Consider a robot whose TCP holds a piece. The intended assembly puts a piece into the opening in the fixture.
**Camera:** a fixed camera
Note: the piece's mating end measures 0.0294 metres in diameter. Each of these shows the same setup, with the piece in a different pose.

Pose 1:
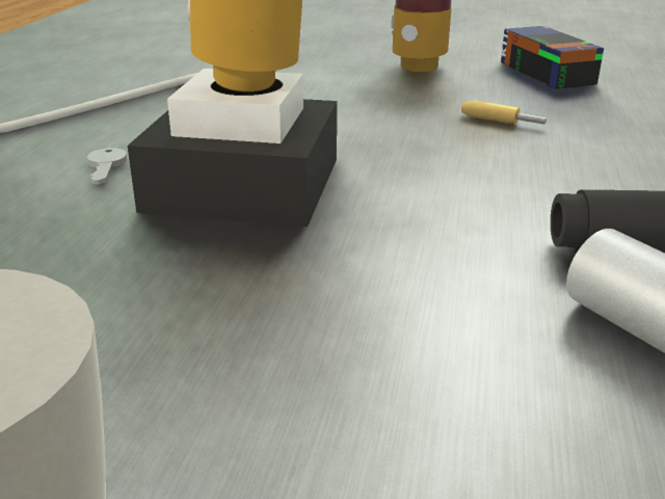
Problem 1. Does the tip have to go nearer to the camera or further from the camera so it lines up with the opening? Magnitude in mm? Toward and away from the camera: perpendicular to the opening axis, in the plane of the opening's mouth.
nearer, 2 mm
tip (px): (244, 79)
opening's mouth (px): (246, 84)
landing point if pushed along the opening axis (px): (244, 83)
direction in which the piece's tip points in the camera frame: [-0.10, 0.81, 0.58]

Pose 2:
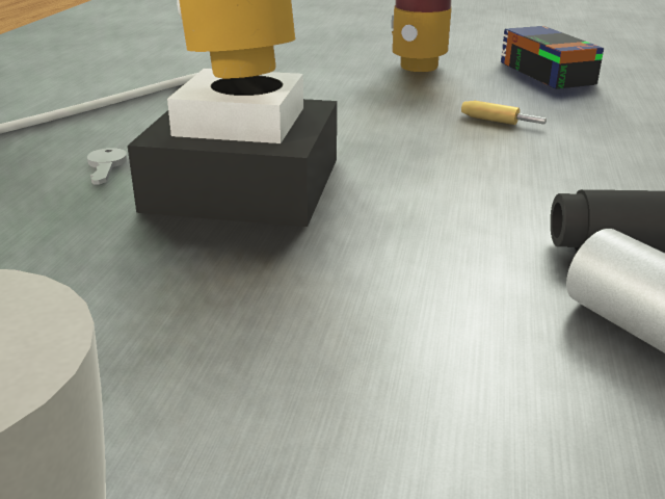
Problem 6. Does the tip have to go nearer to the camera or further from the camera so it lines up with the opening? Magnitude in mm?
further, 6 mm
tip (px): (244, 72)
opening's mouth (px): (246, 84)
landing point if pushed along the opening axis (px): (245, 88)
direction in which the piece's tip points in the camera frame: [0.09, 0.92, 0.37]

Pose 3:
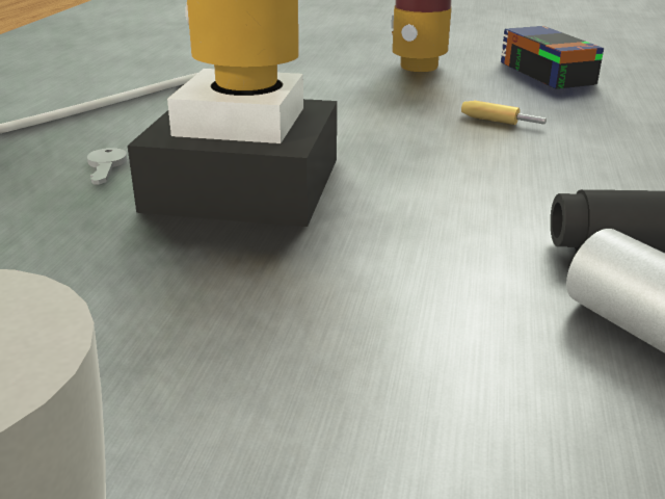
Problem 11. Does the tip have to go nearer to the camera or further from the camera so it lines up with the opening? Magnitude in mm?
0 mm
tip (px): (246, 81)
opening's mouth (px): (246, 84)
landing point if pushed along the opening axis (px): (246, 84)
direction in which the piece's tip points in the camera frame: [-0.01, 0.87, 0.48]

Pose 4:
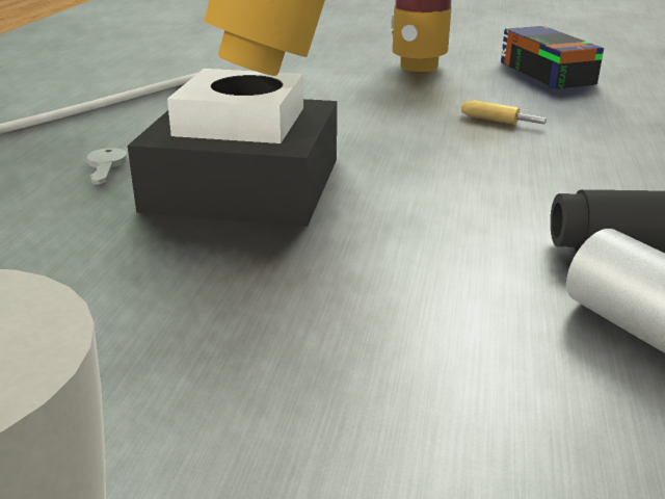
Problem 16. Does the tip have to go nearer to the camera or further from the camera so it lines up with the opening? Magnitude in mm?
further, 1 mm
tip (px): (247, 66)
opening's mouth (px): (246, 84)
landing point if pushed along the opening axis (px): (248, 85)
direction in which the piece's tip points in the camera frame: [-0.32, 0.91, 0.27]
